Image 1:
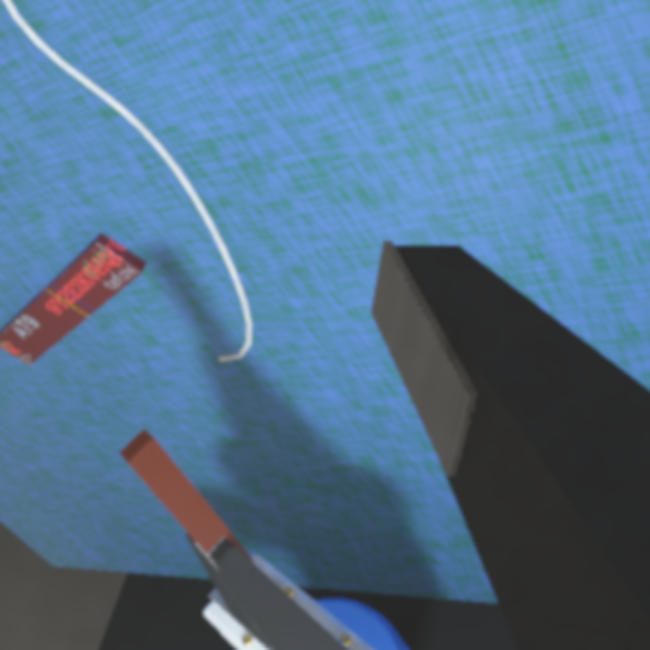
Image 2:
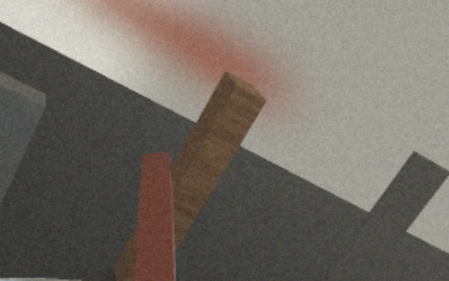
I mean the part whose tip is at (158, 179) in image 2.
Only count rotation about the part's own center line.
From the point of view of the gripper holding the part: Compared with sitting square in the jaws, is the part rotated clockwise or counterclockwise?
Counterclockwise
